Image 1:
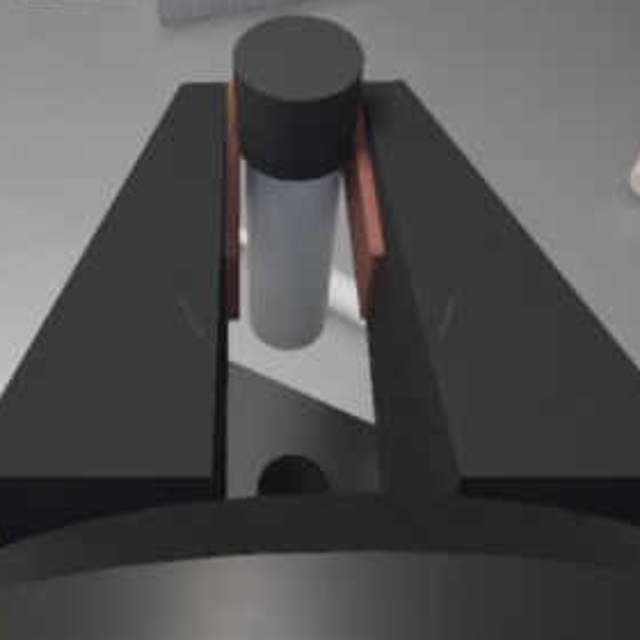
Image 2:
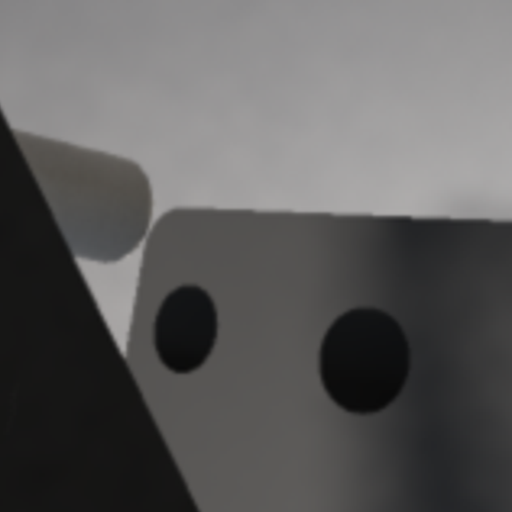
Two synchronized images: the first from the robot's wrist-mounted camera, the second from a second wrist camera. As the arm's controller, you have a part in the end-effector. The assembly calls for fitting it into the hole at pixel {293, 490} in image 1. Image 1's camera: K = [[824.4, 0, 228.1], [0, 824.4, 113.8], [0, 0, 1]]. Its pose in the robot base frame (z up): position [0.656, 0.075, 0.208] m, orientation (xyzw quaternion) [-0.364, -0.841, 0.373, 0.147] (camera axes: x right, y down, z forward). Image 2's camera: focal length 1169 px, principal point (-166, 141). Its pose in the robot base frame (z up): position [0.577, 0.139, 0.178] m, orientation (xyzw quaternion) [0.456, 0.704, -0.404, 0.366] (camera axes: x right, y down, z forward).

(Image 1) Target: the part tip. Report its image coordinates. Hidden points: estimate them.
(287, 318)
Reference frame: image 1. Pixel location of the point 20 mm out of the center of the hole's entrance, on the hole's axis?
(297, 439)
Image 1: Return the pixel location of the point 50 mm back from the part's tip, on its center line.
(296, 101)
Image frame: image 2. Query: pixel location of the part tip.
(119, 211)
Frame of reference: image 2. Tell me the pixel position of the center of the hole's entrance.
(362, 360)
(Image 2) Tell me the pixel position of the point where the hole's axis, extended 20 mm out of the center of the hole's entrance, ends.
(244, 333)
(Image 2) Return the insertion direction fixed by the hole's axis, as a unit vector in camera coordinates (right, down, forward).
[0.88, 0.23, 0.41]
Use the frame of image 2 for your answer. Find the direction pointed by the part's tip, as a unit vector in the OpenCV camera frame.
[0.88, 0.21, 0.42]
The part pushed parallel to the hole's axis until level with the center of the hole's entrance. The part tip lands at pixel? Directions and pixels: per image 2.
(329, 267)
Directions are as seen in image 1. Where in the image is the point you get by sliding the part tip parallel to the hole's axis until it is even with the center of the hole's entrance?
(282, 421)
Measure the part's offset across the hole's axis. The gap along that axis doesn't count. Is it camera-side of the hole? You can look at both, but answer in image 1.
No.
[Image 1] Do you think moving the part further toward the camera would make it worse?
No
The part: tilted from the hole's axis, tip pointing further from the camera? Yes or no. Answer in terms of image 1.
Yes
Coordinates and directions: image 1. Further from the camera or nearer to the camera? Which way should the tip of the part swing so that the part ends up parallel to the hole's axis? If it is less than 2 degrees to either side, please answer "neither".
neither
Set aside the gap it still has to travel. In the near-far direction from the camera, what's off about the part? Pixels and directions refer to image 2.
It's too far from the camera.
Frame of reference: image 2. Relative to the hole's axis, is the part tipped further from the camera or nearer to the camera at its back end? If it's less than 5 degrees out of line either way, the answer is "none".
none
